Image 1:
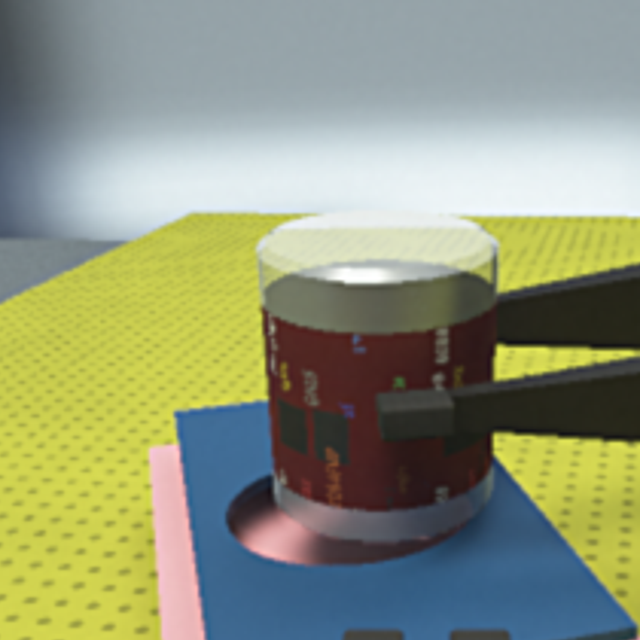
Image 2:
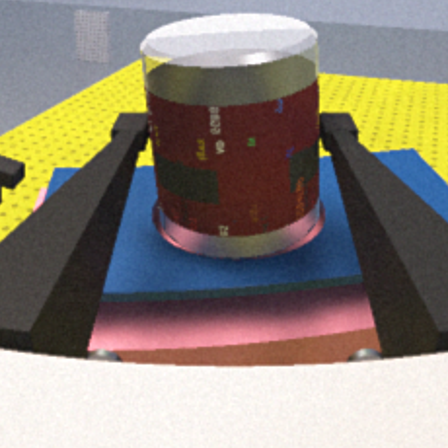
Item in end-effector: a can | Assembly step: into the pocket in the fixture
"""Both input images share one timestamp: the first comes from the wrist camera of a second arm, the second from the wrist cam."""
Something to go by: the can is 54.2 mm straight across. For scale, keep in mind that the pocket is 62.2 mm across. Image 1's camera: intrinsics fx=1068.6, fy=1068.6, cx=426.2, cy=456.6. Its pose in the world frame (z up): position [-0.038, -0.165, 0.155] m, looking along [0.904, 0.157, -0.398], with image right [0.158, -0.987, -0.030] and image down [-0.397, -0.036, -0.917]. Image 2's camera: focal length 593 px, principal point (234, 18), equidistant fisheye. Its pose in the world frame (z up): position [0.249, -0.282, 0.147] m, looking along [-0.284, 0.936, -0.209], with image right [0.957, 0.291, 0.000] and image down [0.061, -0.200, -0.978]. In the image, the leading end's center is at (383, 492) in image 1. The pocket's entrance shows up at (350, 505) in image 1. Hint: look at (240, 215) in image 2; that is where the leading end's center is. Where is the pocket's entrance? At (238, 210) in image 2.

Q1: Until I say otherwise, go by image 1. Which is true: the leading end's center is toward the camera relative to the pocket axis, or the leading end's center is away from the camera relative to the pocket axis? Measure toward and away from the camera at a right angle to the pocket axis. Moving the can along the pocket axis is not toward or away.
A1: Away
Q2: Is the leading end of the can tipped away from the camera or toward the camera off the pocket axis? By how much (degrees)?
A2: Away, 3°
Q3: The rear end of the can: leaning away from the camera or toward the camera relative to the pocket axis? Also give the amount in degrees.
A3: Toward, 3°
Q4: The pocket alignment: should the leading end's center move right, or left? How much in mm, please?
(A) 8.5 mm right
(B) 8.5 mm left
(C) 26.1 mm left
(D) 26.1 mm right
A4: B
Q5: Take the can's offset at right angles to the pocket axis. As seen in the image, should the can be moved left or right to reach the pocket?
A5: Left
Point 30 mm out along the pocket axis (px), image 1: (343, 392)
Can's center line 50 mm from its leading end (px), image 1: (379, 301)
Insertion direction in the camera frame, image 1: [0.03, 0.92, 0.40]
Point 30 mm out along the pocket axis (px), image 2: (238, 133)
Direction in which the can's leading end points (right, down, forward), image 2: [0.06, 0.97, 0.23]
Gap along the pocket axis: 2.6 mm
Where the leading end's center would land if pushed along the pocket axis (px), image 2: (240, 222)
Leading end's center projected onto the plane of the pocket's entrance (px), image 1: (384, 501)
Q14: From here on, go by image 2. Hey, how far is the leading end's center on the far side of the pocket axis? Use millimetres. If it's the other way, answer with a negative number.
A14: -8.5
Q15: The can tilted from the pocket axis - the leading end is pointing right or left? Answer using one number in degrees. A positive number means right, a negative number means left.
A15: 3
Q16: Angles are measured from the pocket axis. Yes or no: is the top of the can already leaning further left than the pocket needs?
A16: yes
